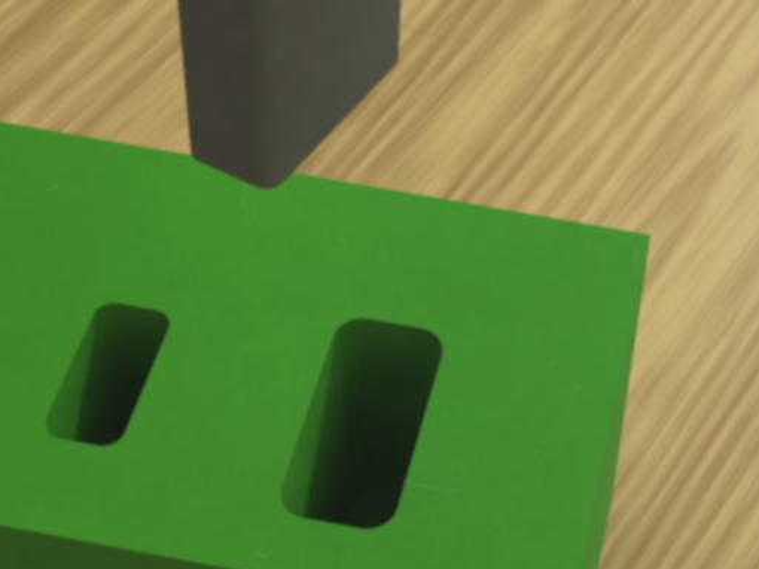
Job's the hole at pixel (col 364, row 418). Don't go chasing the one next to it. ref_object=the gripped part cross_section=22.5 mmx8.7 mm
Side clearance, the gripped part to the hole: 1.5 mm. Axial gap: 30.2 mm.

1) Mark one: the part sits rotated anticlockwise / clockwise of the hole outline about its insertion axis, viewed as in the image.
clockwise
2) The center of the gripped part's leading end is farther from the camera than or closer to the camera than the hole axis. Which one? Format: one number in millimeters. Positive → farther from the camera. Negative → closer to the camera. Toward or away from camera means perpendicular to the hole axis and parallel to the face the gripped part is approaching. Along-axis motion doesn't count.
13
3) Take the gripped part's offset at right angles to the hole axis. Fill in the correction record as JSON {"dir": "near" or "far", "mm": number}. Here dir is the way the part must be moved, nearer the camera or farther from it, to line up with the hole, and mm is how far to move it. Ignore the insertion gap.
{"dir": "near", "mm": 13}
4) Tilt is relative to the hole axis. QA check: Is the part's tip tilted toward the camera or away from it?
The tip is tilted 4° toward the camera.
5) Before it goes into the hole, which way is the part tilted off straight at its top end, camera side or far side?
Far side
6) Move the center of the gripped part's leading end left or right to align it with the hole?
right
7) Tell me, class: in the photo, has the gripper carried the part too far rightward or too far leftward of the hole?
It has carried it too far leftward.
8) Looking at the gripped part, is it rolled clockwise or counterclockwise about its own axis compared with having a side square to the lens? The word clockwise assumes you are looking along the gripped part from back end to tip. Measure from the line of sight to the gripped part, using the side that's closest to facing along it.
clockwise
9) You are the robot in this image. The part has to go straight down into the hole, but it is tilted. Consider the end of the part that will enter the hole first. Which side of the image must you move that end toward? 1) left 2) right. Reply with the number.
2
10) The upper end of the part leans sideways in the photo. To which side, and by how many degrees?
Right, 5°
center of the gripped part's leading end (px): (298, 103)
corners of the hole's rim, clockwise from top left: (340, 313), (448, 333), (390, 534), (272, 512)
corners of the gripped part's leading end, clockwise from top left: (183, 155), (322, 22), (404, 55), (272, 194)
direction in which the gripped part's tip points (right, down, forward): [-0.12, 0.59, 0.80]
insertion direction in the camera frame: [-0.05, 0.53, 0.85]
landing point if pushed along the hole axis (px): (325, 325)
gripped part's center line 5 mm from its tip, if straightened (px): (293, 58)
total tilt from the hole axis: 6°
